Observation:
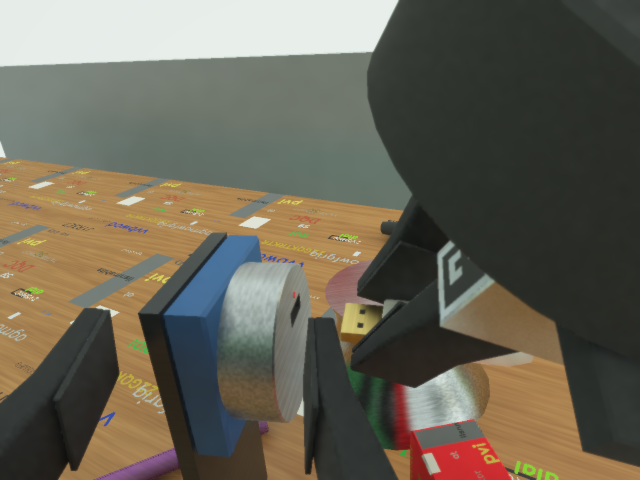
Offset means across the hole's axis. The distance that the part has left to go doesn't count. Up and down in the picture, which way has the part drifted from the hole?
Down

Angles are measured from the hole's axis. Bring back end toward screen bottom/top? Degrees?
Toward screen top, 2.9°

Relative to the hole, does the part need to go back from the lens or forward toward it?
Forward toward the lens, 2 mm.
